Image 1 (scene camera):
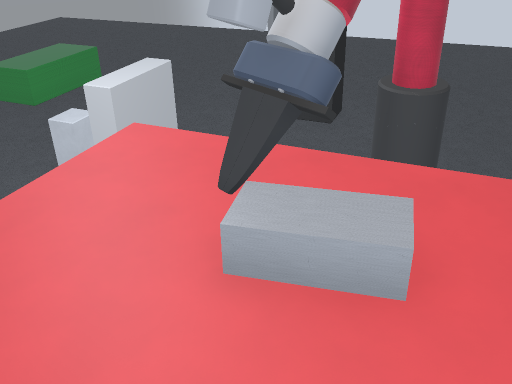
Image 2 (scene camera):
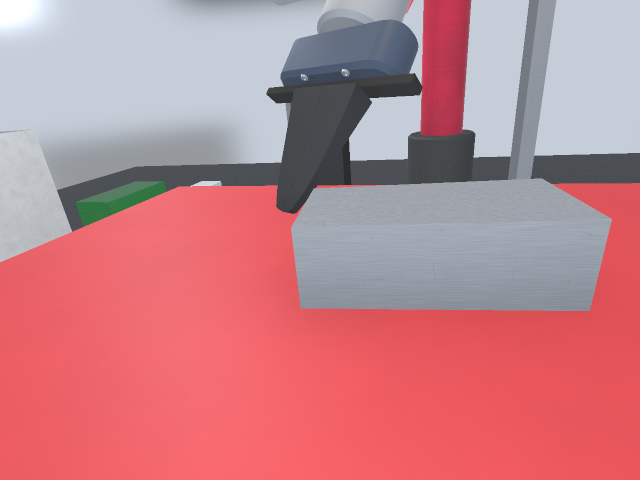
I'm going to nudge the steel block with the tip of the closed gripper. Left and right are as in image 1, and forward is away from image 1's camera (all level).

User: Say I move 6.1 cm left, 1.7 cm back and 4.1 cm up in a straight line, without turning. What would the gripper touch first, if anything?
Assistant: Nothing
